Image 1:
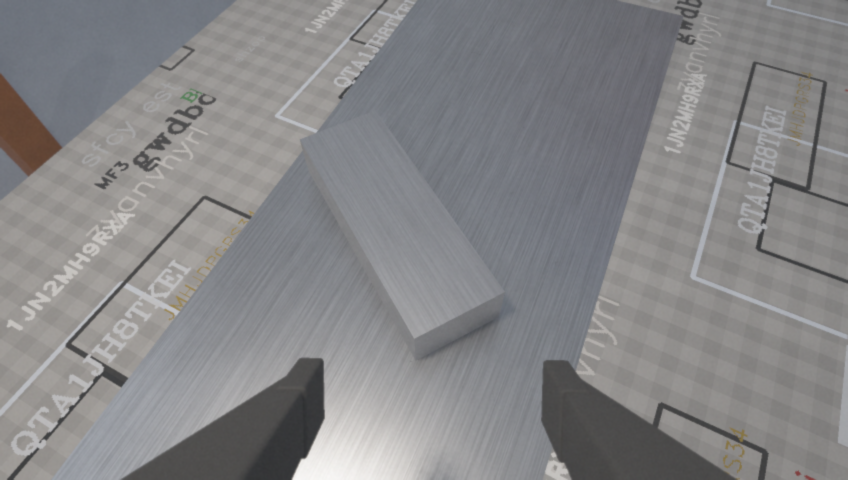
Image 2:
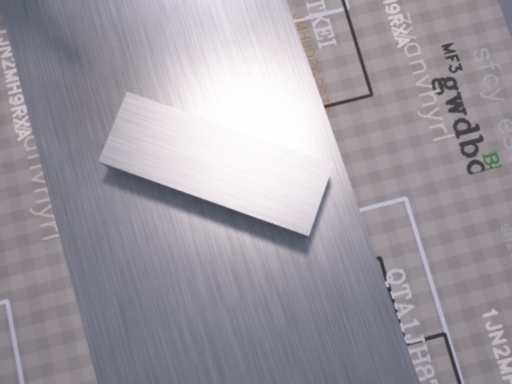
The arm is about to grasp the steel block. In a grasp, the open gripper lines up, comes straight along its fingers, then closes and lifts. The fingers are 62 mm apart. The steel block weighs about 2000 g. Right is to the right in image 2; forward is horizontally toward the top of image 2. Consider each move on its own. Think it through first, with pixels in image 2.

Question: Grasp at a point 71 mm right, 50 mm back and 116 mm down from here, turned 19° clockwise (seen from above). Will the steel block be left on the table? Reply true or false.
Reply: Open fingertips: [127, 130] and [205, 100]
Their height above the table: 14 mm
Way in: a finger hits the steel block at [117, 116].
Answer: true

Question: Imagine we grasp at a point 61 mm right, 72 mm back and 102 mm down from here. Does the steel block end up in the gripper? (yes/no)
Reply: Open fingertips: [113, 166] and [181, 111]
Their height above the table: 28 mm
Way in: a finger hits the steel block at [101, 154].
Answer: no
